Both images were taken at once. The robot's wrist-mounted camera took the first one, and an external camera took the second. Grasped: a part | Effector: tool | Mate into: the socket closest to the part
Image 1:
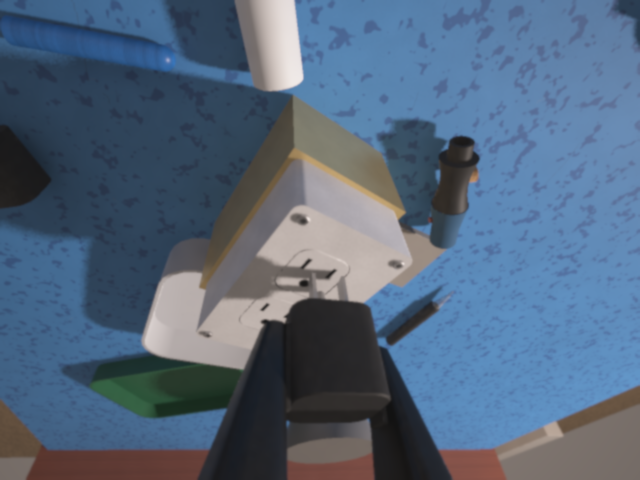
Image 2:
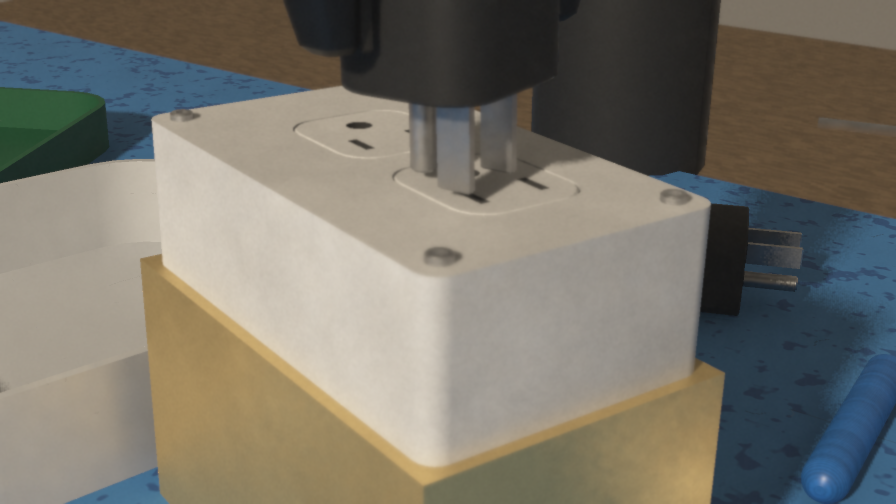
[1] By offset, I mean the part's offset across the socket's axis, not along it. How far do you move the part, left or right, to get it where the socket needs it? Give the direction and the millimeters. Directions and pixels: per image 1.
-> 4.4 mm left
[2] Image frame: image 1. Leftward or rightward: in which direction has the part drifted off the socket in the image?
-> Rightward
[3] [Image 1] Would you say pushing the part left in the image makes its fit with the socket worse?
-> No
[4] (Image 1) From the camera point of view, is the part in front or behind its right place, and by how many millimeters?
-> Behind, 4.7 mm
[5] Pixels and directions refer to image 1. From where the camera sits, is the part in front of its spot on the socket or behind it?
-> behind
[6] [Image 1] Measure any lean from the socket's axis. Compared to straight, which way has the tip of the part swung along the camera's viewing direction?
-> Toward the camera
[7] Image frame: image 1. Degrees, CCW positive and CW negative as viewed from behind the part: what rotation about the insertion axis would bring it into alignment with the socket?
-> -20°
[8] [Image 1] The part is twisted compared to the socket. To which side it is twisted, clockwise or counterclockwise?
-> Counterclockwise
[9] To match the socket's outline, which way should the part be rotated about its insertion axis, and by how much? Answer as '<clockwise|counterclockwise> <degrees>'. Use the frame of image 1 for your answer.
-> clockwise 20
